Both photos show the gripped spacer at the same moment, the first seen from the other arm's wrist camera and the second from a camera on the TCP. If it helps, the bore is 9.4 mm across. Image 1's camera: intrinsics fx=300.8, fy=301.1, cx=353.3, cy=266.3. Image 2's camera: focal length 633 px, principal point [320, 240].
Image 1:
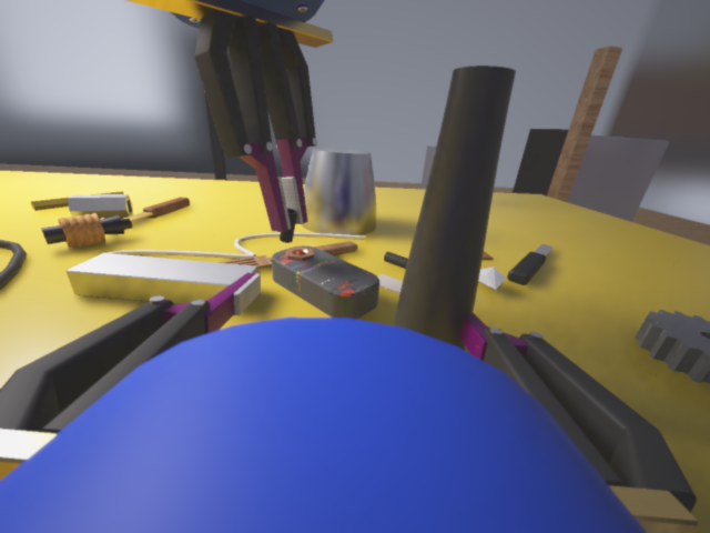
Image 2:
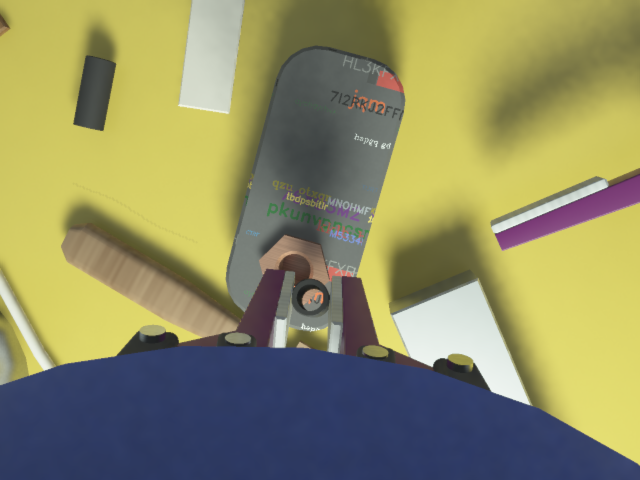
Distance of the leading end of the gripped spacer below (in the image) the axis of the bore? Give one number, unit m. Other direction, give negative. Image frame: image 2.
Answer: 0.0067

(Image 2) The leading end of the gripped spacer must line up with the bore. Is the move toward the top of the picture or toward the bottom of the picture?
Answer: up

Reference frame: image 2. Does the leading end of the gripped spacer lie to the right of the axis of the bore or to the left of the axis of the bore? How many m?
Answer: 0.0066 m right

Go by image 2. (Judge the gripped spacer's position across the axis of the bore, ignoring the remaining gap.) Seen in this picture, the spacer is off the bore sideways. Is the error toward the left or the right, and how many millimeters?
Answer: Toward the right, 6.6 mm

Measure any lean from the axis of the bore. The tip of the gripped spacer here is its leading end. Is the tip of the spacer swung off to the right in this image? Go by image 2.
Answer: No.

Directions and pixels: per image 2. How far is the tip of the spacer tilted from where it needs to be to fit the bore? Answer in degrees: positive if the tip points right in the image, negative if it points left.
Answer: -2.3°

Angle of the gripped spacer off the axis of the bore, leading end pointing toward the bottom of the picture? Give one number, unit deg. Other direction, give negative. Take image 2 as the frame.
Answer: 13.9

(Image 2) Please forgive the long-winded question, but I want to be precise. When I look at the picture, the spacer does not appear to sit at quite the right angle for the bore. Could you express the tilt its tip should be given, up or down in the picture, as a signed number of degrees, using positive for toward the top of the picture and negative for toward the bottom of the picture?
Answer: +13.9°

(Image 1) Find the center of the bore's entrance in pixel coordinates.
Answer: [299, 252]

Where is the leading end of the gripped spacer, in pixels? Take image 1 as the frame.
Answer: [286, 239]

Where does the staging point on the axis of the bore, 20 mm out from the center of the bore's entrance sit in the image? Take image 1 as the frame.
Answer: [299, 224]

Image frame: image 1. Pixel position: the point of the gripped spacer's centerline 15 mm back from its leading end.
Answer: [289, 220]

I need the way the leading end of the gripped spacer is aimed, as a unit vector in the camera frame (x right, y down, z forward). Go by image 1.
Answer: [-0.26, 0.81, 0.53]

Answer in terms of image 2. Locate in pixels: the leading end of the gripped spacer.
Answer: [314, 300]

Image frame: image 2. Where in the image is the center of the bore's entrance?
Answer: [294, 270]

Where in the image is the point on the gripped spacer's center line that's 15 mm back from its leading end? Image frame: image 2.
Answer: [311, 298]

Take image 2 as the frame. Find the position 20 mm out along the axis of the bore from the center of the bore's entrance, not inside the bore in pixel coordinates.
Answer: [284, 282]

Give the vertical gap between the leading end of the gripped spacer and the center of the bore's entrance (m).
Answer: 0.0097

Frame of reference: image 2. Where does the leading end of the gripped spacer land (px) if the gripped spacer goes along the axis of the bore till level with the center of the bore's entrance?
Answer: [316, 293]

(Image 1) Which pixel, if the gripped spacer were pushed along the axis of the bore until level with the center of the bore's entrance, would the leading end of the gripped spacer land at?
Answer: [286, 252]

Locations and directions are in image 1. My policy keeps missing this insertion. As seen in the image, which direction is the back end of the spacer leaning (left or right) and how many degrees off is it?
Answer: Right, 9.5 degrees

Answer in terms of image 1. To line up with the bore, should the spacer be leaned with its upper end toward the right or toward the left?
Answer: Its upper end should be leaned toward the left.
